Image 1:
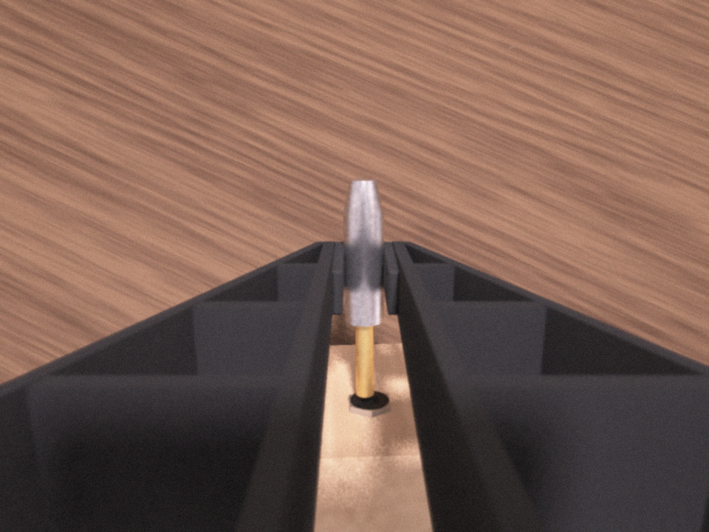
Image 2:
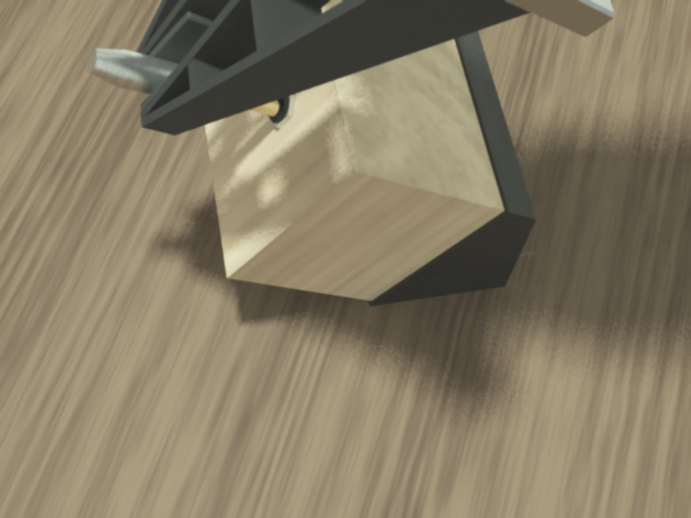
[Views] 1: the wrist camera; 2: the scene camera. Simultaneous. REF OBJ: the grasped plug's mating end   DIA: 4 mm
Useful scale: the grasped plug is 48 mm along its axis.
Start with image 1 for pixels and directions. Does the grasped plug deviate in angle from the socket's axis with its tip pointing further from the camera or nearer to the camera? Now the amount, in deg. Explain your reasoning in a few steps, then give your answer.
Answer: Tip at (365, 395)
30 mm back along its center line: (363, 266)
If it were straight, that would be at (365, 266)
The difference has a component of 1.0 px further from the camera
At about 1.3 px/mm, that's 1.0 / 1.3 = 0.8 mm
Its tail end leans asin(0.8 / 30) = 2° that way, so its tip points nearer to the camera
Final answer: nearer, 2 degrees
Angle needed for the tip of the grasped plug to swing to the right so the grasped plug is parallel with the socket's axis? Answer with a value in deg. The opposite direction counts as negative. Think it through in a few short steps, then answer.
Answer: Tip at (365, 395)
30 mm back along its center line: (363, 266)
If it were straight, that would be at (365, 266)
The difference has a component of 1.9 px to the left
At about 4.74 px/mm, that's 1.9 / 4.74 = 0.4 mm
Its tail end leans asin(0.4 / 30) = 1° that way, so its tip points to the right
Final answer: -1
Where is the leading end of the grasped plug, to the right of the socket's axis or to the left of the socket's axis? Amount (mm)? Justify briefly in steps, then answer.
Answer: Tip at (365, 395), socket at (369, 400)
Gap along the axis ≈ 1.0 mm
Pushed straight in, it lands at (365, 399)
Its miss has a component of 4.5 px to the left
Scale that way ≈ 4.45 px/mm
Offset = 4.5 / 4.45 = 1.0 mm
Final answer: left, 1.0 mm
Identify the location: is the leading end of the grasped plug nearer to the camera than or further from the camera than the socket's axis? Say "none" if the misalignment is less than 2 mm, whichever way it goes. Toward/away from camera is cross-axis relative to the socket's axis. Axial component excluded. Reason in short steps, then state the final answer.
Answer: Image 1: tip at (365, 395), socket at (369, 400)
Image 2: tip at (276, 108), socket at (279, 106)
Let g be the gap along the axis, d the offset away from image 1's camera, and s the offset to the right in image 1
s ≈ -1.0 mm
In image 1 it looks 0.9 mm out along the axis: 0.88 g + 0.48 d = 0.9
In image 2 it looks 0.8 mm across the axis (down is positive): 0.61 d - 0.79 s = 0.8
Solving: g = 1.0 mm, d = 0.0 mm
Final answer: none
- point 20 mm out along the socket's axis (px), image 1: (370, 316)
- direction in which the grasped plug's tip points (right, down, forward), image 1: [0.01, 0.97, 0.25]
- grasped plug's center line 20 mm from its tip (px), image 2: (205, 90)
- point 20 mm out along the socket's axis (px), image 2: (209, 85)
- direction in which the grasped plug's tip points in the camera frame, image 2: [0.79, 0.12, 0.60]
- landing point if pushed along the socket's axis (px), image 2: (279, 109)
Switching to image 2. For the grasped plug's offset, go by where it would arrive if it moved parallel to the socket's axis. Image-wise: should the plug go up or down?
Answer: Up
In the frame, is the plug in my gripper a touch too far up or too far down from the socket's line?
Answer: down
